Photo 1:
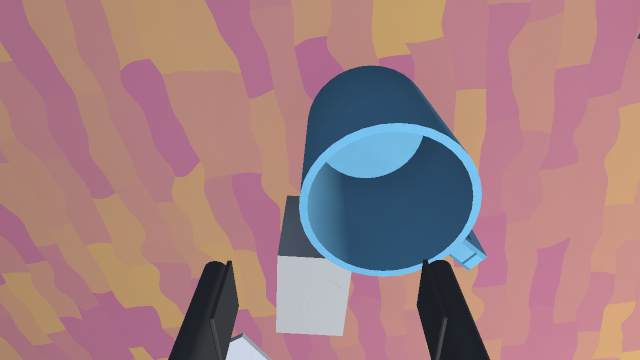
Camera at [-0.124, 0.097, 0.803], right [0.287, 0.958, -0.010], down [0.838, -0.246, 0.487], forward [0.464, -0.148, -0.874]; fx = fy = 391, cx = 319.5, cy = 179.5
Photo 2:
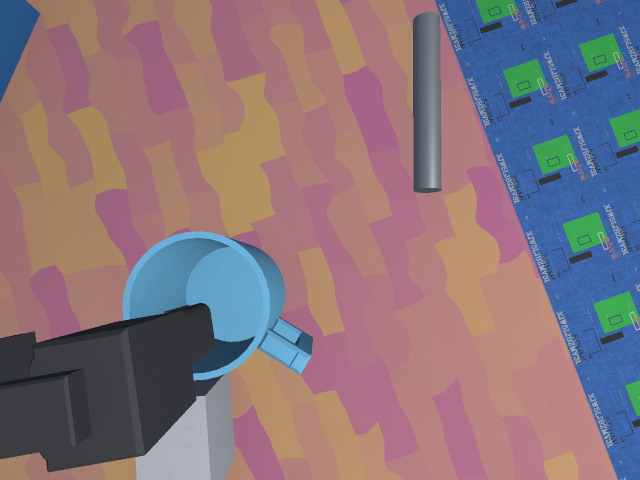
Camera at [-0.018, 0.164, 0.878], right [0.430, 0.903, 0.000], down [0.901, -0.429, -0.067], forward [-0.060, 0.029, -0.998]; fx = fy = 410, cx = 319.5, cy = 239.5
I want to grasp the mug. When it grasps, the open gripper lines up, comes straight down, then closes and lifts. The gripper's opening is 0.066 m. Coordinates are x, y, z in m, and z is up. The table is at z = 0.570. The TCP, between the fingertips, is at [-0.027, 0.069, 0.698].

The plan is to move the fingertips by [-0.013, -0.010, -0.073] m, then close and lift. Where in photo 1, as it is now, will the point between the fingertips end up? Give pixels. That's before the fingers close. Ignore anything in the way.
[300, 166]

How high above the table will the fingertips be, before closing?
0.055 m

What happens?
It's held firmly, and lifts cleanly.

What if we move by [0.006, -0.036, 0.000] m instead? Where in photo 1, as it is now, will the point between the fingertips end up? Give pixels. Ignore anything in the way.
[240, 314]

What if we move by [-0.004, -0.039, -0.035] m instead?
[239, 237]

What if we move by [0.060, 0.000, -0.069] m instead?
[355, 271]

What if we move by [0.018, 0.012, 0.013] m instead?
[374, 340]

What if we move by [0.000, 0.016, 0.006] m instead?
[371, 286]

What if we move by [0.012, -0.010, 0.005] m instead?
[311, 321]

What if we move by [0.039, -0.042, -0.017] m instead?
[262, 337]

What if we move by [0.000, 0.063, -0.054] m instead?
[458, 169]
